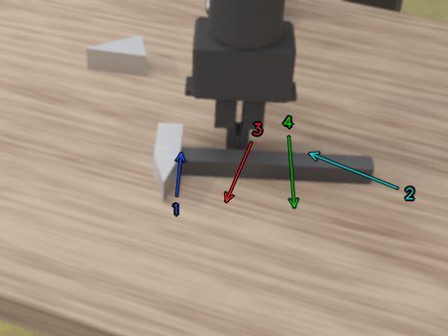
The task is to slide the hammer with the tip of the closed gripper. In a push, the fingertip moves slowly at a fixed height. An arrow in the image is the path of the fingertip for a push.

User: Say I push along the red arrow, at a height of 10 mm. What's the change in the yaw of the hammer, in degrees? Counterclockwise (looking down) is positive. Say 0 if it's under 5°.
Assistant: -61
